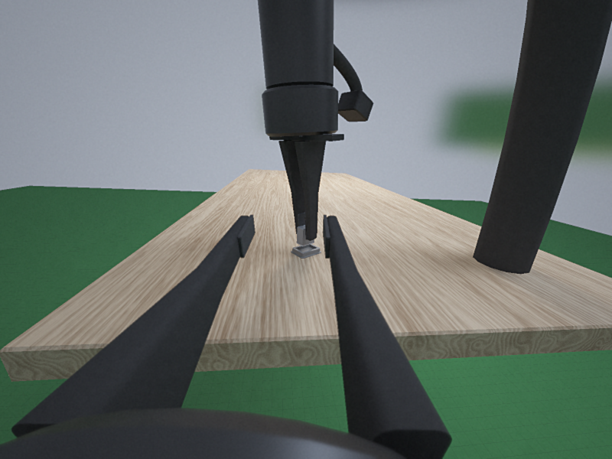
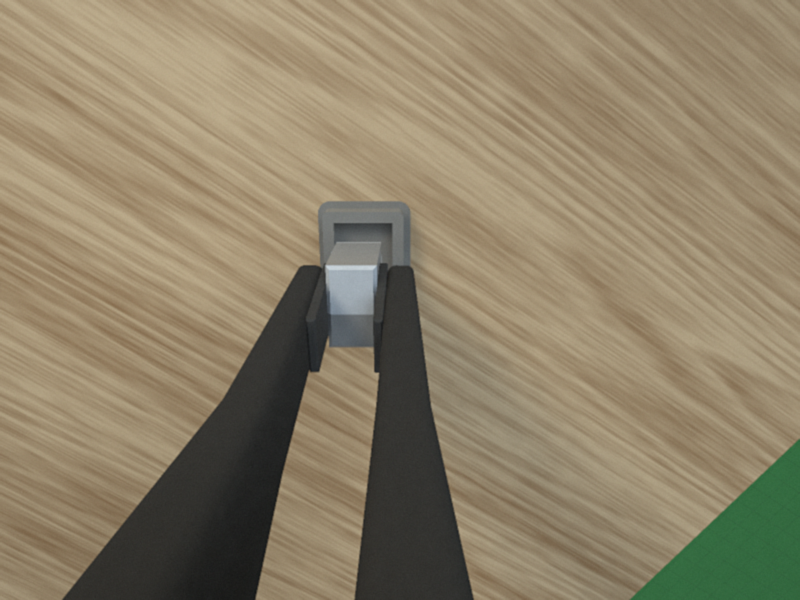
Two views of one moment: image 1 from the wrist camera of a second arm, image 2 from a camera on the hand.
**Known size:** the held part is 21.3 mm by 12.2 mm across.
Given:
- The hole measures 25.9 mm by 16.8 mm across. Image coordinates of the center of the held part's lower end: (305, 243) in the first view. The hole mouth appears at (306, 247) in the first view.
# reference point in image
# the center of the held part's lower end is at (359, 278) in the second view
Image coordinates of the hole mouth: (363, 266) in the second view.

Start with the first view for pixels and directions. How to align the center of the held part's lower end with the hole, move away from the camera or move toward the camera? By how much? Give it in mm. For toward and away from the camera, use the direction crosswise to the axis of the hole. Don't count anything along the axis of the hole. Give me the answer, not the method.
away, 1 mm
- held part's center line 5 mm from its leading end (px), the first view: (305, 240)
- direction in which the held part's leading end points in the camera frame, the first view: [-0.05, 0.94, 0.32]
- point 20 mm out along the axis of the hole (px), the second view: (358, 288)
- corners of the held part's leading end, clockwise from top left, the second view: (340, 244), (378, 244), (378, 311), (342, 311)
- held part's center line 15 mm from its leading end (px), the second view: (355, 296)
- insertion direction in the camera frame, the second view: [0.01, -0.33, 0.94]
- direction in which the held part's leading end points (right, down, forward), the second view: [0.01, -0.33, 0.94]
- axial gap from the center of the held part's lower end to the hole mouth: 7 mm
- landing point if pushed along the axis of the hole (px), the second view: (361, 271)
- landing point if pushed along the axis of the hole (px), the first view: (305, 248)
